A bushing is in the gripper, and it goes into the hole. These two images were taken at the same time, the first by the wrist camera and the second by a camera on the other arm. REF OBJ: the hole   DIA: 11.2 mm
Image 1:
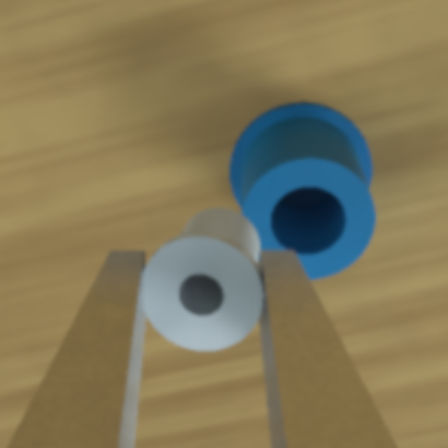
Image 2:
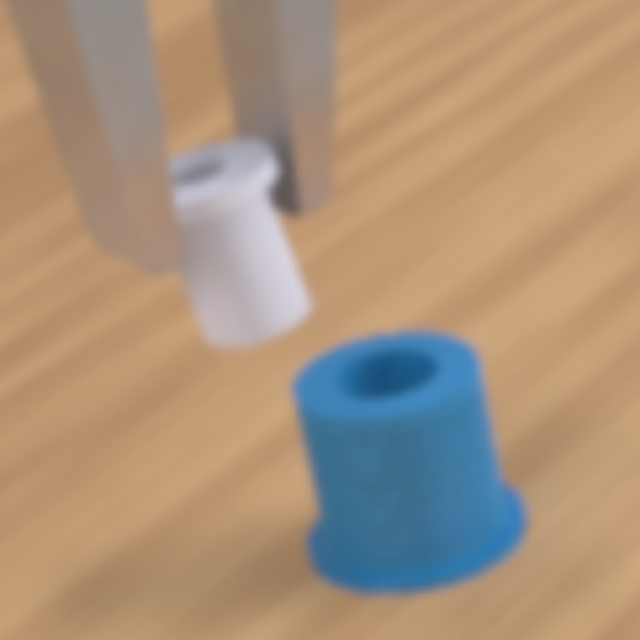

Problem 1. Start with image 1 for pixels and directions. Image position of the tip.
(220, 245)

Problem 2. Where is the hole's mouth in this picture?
(308, 221)

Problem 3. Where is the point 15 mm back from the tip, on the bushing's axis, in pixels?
(203, 289)

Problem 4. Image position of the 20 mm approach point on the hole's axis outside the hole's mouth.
(318, 288)

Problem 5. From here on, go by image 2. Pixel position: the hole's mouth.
(386, 374)

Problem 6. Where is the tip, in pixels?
(258, 320)

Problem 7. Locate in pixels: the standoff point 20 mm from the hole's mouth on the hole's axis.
(351, 202)

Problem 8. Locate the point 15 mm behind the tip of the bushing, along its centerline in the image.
(205, 189)

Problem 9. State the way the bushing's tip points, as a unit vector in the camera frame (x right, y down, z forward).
[0.22, 0.83, 0.52]

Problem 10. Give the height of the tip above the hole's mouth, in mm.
11.4 mm

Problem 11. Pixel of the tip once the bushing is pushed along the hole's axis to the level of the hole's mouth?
(279, 418)

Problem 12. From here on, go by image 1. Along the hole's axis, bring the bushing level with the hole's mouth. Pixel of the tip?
(221, 210)

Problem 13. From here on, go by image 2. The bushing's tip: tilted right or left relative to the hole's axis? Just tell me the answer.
right

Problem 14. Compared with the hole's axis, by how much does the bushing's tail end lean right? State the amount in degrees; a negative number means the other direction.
-9

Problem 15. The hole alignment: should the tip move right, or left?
right

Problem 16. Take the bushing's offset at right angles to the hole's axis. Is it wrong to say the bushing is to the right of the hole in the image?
Yes

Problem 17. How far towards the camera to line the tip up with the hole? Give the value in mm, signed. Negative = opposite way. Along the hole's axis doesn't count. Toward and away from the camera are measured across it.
-5.6

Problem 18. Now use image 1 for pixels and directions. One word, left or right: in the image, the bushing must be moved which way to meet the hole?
right
